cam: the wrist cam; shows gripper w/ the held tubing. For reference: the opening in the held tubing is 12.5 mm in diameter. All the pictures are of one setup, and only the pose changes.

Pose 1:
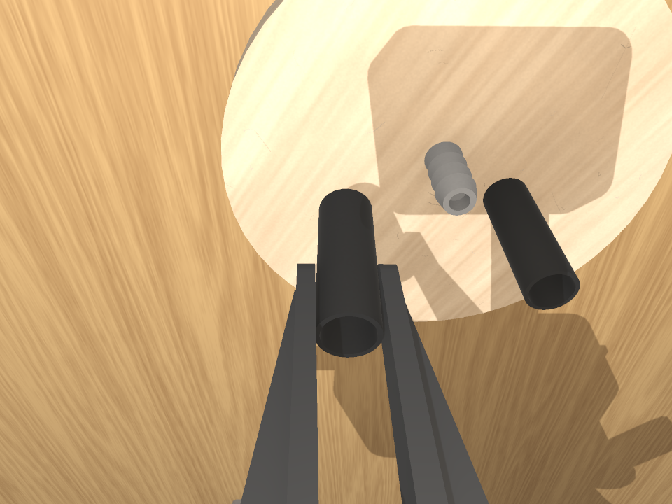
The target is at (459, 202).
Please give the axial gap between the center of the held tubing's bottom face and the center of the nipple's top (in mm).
1.7 mm

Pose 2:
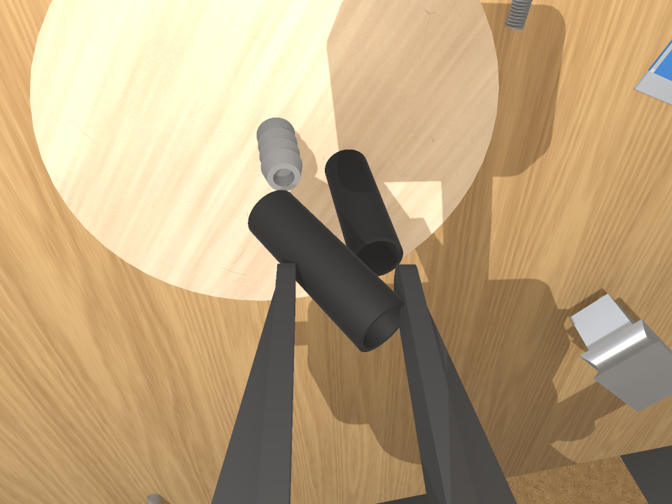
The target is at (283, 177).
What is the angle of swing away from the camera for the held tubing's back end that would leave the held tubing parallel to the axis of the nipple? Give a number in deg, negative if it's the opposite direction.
-9
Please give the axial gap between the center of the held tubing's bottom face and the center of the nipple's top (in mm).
12.6 mm

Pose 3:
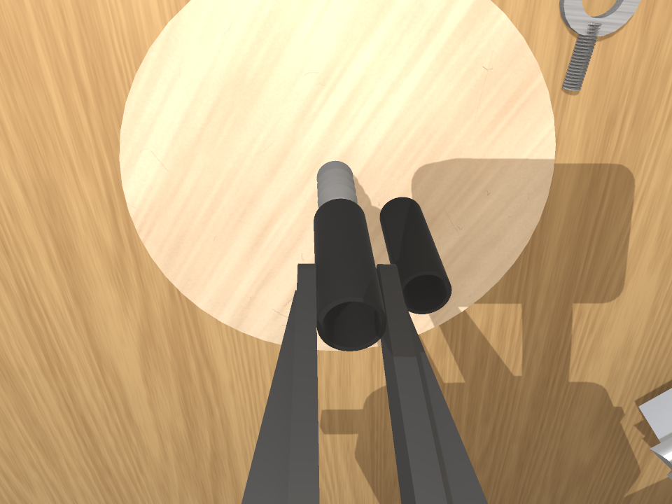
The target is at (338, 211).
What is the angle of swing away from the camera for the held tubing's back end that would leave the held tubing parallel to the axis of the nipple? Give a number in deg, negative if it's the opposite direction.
0
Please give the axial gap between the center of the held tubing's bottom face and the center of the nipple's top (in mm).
6.6 mm

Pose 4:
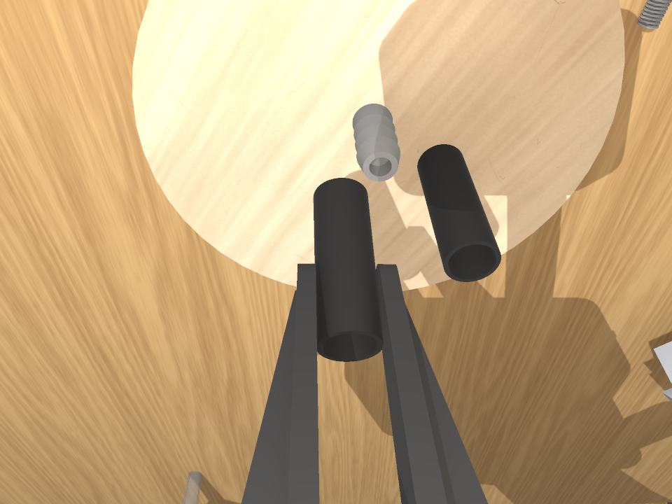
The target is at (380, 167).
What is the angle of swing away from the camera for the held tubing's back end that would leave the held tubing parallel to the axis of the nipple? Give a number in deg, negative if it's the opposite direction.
-9
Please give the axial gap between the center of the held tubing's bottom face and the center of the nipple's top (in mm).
2.9 mm

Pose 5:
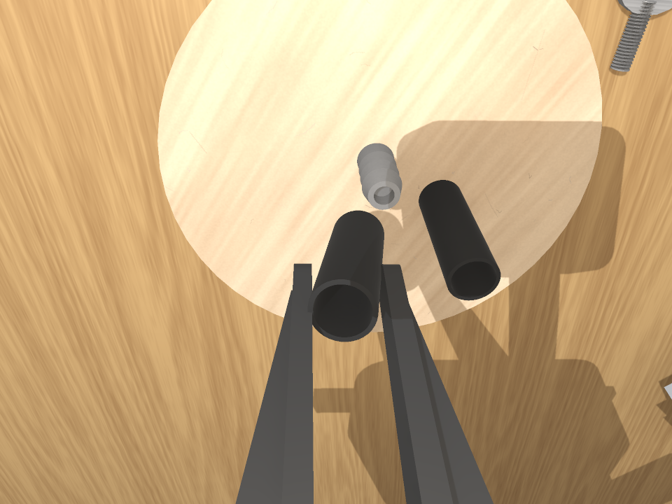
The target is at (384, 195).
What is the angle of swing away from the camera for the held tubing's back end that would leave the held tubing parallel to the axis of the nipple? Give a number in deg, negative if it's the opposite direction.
14
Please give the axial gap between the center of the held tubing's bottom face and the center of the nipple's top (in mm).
7.4 mm

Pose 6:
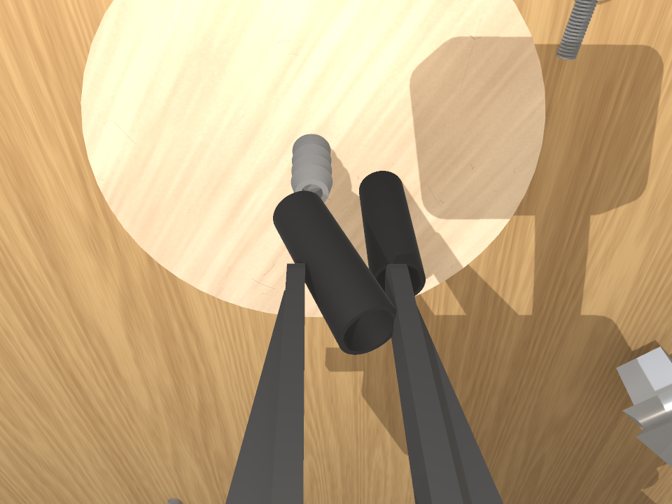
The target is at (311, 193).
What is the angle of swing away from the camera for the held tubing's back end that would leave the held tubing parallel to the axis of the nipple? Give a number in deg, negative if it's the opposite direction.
-1
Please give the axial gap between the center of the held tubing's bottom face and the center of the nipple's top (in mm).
6.2 mm

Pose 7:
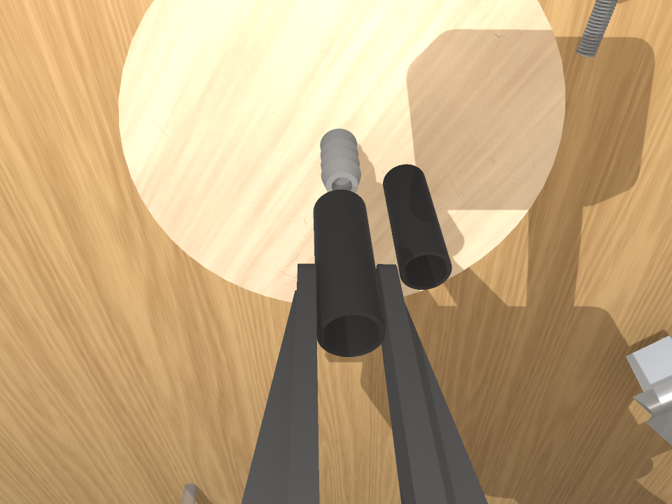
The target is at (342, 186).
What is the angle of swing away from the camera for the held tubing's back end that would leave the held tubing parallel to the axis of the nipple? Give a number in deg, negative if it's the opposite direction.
1
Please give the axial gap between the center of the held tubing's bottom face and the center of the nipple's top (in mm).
10.8 mm

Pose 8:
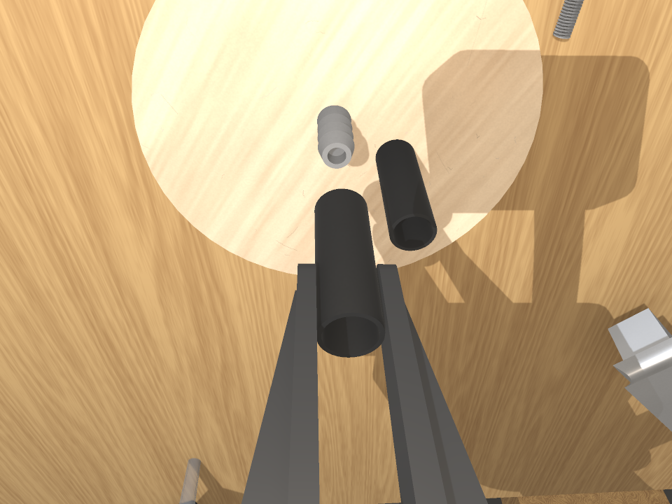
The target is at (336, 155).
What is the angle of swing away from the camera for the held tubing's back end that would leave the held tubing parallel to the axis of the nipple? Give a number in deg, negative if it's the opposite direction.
0
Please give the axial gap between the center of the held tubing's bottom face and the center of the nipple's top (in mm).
28.9 mm
